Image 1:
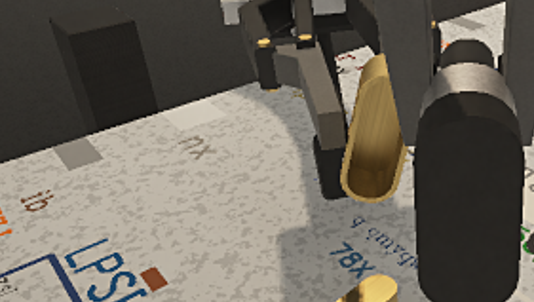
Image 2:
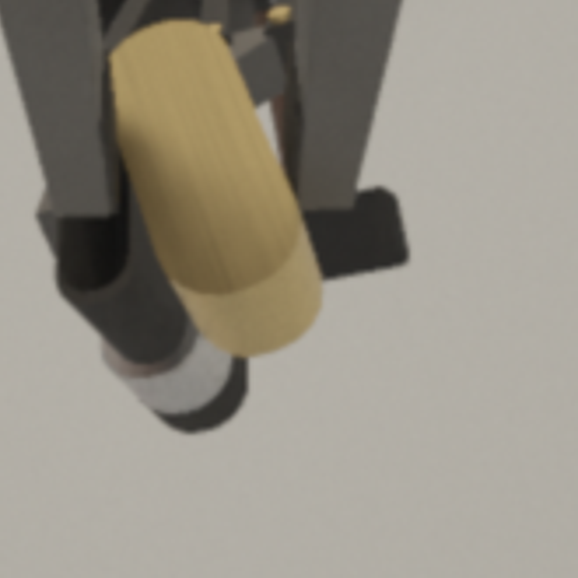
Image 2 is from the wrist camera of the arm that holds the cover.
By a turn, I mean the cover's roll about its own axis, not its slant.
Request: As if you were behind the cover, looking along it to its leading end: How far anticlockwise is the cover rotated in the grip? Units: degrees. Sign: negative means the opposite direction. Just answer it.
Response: 16
